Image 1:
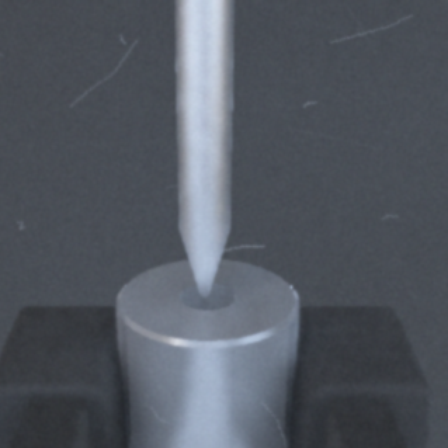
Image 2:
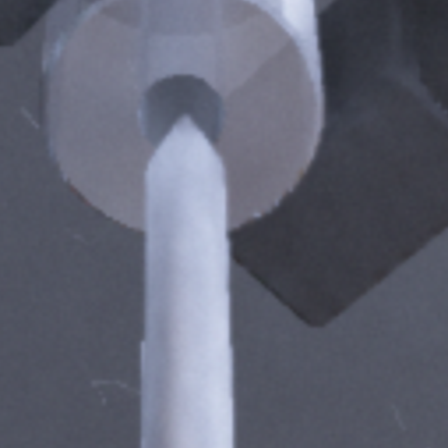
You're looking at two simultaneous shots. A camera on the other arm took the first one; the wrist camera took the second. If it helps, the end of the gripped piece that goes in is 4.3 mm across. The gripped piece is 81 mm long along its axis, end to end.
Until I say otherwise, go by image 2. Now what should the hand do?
It's lined up and straight, so slide it straight in.
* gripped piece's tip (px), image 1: (204, 295)
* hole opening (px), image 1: (207, 296)
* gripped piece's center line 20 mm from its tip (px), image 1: (204, 62)
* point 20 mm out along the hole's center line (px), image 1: (207, 64)
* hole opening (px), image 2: (181, 115)
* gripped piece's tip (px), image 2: (185, 120)
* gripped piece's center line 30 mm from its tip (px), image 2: (187, 423)
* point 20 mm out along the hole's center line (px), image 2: (183, 305)
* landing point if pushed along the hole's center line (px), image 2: (185, 118)
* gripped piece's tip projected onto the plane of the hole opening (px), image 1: (204, 296)
